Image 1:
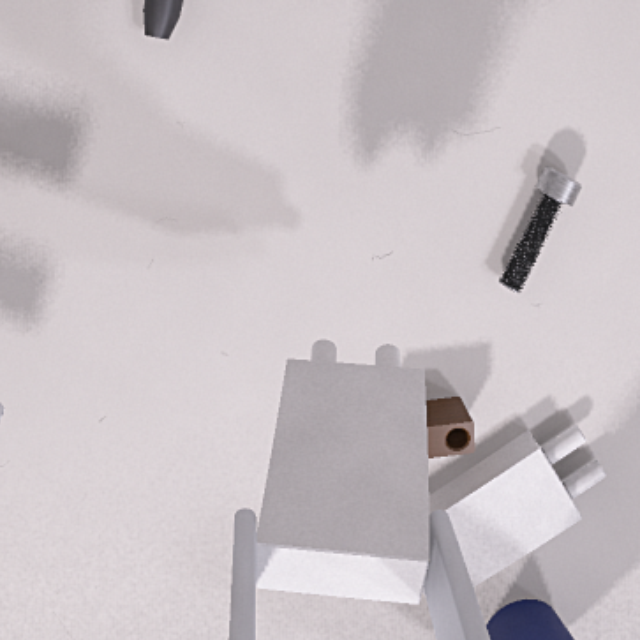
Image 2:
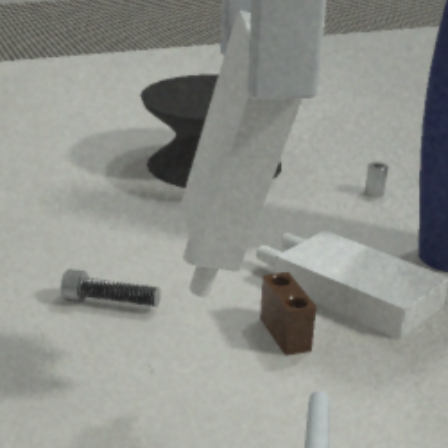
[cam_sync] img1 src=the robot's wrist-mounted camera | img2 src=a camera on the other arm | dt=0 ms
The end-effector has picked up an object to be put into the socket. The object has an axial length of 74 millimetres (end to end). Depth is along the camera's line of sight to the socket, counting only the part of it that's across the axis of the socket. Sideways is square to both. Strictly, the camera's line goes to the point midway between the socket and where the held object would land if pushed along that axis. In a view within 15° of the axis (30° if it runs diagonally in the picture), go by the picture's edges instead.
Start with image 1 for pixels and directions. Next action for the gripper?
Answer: Swing the object's tail end 12 degrees right and 10 degrees closer to the camera, pivoting on its leading end. Turn it 8 degrees counterclockwise, as seen from its tail end. Move the object 10.8 mm right and 45.7 mm farther from the camera. Then slide it straight in.
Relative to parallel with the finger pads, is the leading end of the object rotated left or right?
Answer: Right
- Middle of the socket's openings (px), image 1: (431, 442)
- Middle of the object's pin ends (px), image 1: (356, 351)
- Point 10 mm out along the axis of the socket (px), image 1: (438, 458)
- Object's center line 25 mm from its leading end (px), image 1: (352, 412)
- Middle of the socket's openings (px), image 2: (288, 290)
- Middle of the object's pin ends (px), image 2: (195, 275)
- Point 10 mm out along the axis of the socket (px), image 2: (290, 266)
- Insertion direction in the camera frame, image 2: [-0.02, 0.82, 0.57]
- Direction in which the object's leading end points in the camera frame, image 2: [-0.28, 0.73, 0.62]
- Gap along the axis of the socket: 24.2 mm
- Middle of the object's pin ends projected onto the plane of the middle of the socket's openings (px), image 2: (195, 341)
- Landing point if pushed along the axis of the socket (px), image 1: (345, 320)
